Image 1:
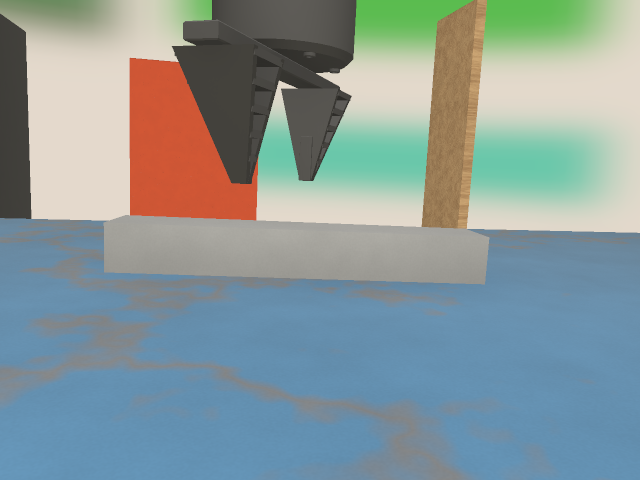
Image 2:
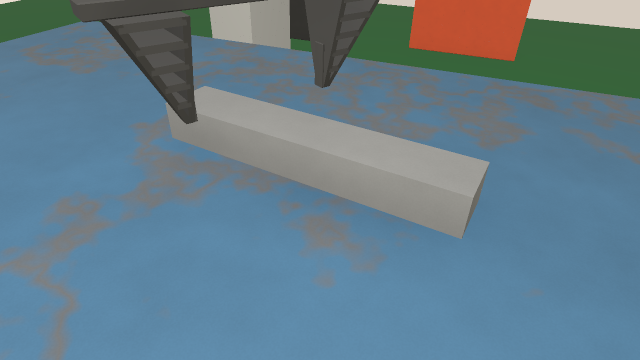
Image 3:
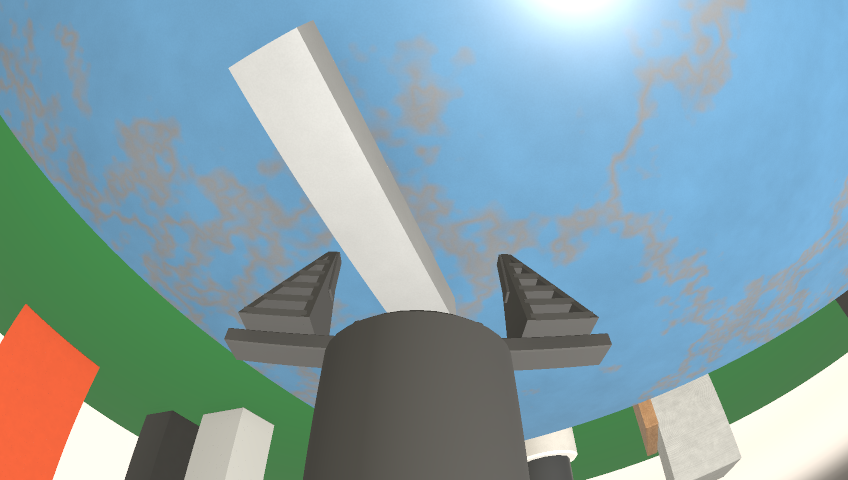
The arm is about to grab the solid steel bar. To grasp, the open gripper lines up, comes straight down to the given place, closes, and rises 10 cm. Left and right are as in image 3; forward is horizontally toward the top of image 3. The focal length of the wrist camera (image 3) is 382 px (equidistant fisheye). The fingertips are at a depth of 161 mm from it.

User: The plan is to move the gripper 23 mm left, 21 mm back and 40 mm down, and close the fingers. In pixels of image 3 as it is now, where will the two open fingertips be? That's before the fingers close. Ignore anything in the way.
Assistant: (318, 237) and (440, 239)

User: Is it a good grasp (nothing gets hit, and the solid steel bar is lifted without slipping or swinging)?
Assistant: No.
